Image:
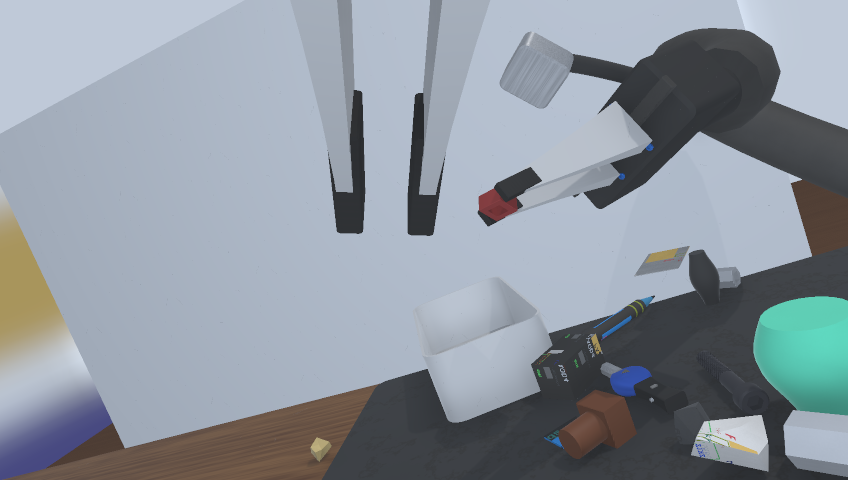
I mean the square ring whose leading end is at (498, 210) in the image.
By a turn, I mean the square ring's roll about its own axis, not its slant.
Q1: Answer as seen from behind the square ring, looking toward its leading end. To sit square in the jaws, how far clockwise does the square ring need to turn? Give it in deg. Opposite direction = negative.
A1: 27.7
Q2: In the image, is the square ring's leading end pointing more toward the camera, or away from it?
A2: Toward
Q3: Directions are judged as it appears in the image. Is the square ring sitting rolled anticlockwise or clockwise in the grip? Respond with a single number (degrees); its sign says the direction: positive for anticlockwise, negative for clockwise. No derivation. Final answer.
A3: -27.7
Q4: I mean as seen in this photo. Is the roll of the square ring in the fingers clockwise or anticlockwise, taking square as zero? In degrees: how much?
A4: Clockwise, 27.7°
